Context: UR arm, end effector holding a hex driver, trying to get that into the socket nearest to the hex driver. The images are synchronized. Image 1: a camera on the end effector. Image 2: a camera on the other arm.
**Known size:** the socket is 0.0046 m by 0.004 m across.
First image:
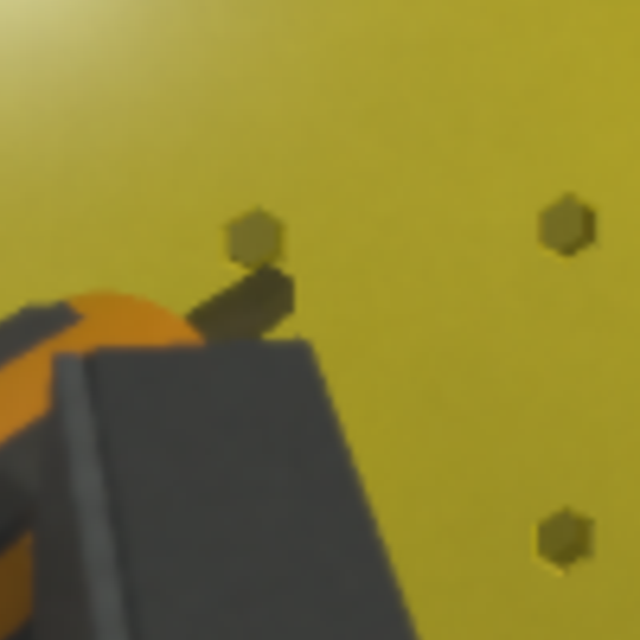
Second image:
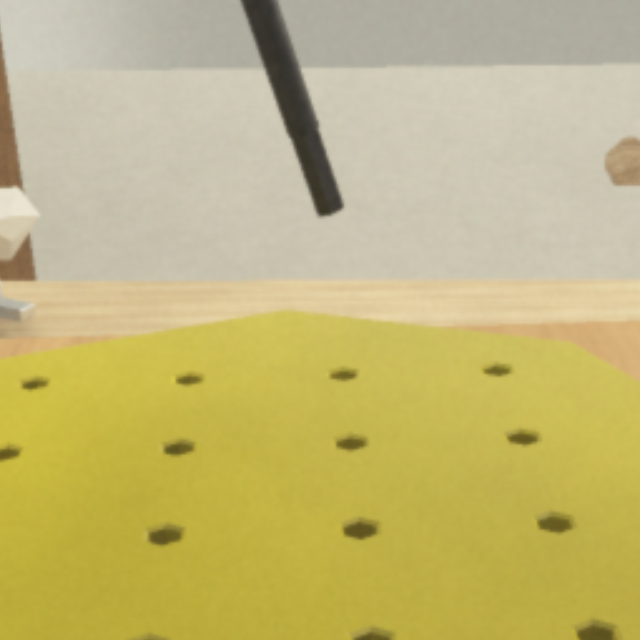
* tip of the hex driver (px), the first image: x=268, y=293
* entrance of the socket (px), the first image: x=254, y=243
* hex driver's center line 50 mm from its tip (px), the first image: x=24, y=476
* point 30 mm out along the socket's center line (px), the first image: x=301, y=305
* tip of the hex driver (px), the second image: x=331, y=211
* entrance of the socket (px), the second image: x=350, y=441
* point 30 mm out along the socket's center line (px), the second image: x=348, y=219
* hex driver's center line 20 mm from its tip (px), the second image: x=274, y=46
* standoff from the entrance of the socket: 30.8 mm
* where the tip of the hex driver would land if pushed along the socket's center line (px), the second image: x=334, y=439
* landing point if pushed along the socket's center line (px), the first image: x=225, y=231
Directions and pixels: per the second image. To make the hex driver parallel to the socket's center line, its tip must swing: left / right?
left
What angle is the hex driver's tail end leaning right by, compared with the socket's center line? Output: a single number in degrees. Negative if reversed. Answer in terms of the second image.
-18
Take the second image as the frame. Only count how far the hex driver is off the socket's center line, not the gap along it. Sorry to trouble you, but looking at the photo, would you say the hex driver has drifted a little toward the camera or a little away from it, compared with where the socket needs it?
away
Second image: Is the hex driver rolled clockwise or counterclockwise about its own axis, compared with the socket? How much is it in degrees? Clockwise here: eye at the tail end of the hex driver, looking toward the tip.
Hard to tell from this view: probably between 9° clockwise and 19° counterclockwise. A closer look or another angle would help.
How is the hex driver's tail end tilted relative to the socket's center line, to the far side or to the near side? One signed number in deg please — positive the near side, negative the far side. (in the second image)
2
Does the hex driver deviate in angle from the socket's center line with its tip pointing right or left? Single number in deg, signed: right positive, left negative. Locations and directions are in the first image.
18
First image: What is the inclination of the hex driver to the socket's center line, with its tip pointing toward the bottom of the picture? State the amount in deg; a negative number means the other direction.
-1
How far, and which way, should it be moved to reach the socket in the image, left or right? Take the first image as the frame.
2.1 mm right
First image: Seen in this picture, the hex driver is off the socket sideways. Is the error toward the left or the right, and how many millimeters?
Toward the left, 2.1 mm
